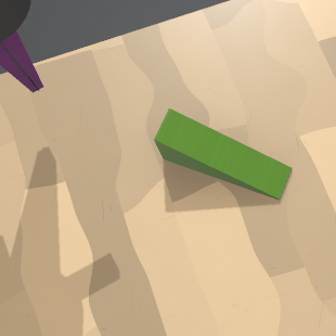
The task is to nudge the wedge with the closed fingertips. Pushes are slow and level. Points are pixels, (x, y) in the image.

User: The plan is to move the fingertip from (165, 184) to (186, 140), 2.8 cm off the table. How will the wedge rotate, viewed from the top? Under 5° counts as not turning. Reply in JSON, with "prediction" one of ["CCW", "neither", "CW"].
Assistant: {"prediction": "CW"}
